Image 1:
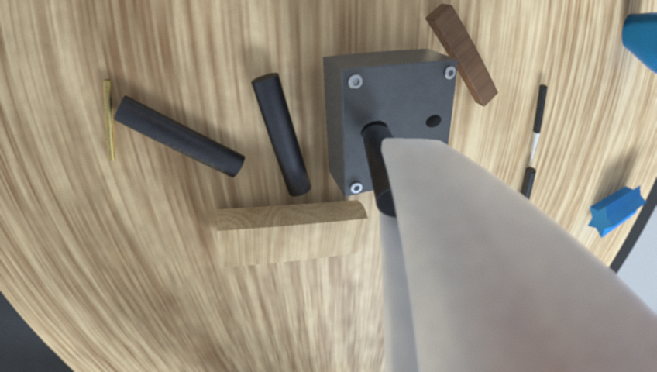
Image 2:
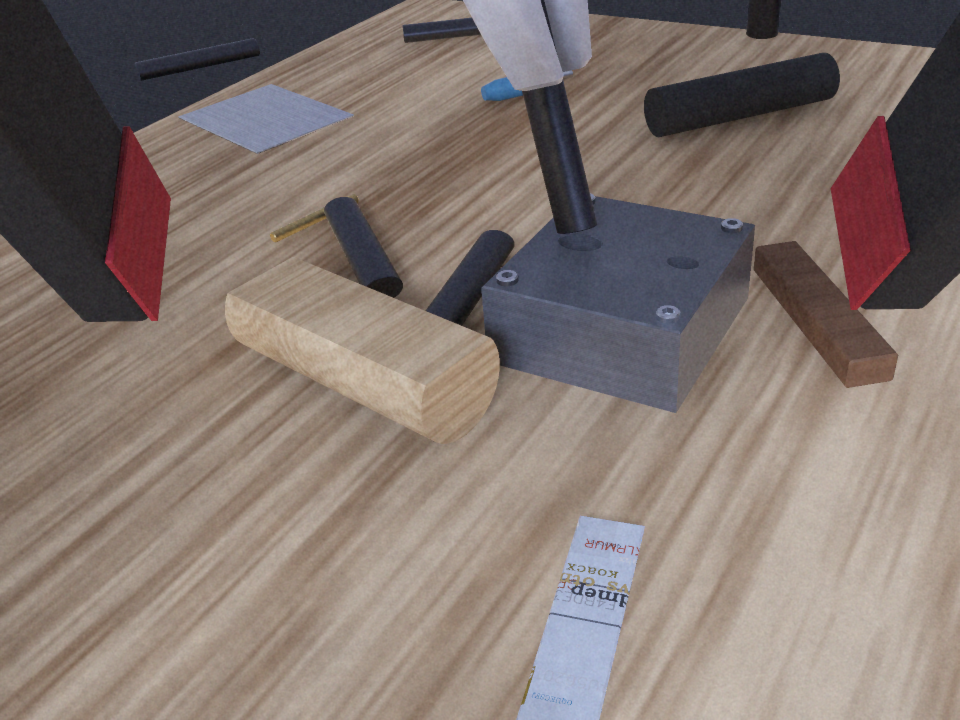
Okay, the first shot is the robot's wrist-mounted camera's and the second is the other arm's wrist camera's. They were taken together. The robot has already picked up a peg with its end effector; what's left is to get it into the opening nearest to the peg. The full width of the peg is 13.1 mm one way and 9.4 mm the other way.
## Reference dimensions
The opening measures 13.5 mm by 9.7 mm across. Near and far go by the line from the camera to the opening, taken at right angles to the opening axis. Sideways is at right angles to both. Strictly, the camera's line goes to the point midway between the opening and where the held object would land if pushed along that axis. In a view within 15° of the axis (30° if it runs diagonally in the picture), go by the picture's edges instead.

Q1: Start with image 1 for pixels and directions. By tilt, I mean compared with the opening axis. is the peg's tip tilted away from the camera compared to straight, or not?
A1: yes
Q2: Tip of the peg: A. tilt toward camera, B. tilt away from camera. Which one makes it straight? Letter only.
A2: A
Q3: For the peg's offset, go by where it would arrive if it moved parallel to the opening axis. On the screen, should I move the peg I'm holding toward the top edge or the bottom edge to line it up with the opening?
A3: top
